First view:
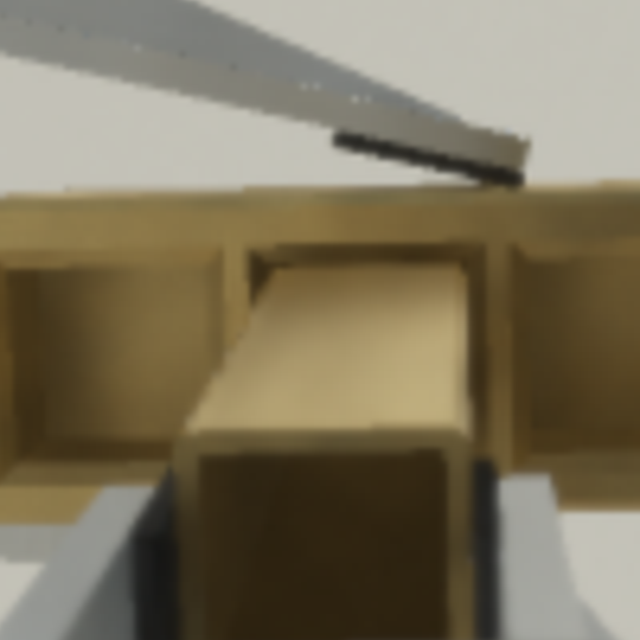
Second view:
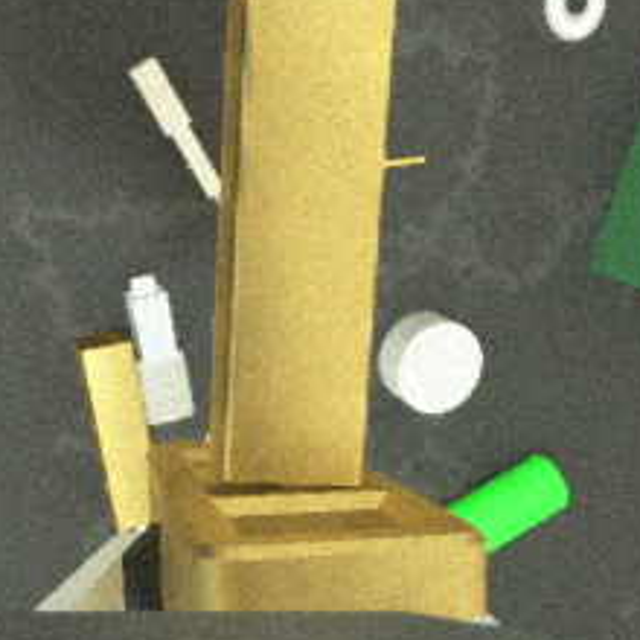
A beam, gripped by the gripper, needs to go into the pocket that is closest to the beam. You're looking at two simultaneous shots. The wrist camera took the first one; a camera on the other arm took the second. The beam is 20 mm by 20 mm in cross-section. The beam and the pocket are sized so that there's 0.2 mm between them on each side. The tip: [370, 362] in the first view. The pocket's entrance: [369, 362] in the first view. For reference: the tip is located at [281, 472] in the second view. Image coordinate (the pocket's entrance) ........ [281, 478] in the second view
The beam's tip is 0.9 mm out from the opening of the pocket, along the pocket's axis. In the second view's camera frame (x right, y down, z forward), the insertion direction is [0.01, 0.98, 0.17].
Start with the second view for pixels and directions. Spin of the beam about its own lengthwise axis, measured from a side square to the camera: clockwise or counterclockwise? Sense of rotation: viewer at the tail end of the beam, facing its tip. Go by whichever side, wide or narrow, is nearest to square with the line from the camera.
Counterclockwise
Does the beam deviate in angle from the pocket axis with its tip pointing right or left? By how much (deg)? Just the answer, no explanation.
Left, 4°
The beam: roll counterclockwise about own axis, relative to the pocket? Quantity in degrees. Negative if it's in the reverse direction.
0
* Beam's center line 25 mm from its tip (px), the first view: [359, 412]
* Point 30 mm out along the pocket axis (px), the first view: [361, 398]
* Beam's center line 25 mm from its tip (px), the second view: [291, 300]
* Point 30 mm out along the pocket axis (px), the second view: [278, 271]
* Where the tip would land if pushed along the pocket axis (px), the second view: [281, 478]
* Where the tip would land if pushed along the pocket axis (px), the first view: [370, 361]
